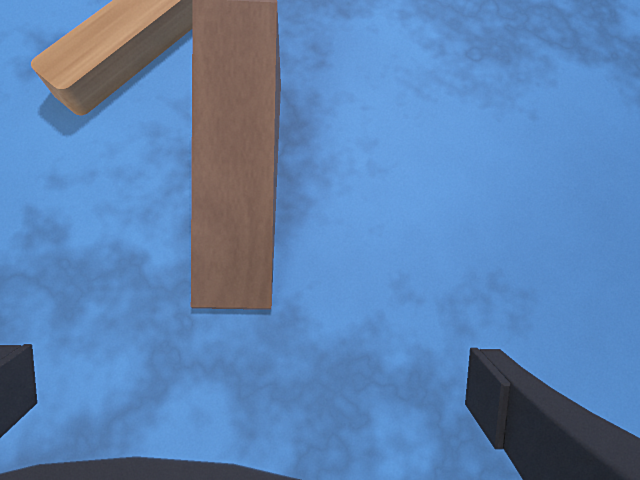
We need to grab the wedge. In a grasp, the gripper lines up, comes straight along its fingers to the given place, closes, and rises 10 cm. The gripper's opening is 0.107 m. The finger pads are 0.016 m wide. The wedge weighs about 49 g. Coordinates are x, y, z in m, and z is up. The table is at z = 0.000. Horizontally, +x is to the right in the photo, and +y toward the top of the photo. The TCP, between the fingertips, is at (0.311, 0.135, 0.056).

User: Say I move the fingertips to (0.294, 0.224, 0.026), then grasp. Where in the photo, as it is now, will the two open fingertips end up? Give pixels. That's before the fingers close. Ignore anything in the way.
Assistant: (81, 129) and (371, 137)

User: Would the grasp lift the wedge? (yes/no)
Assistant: yes
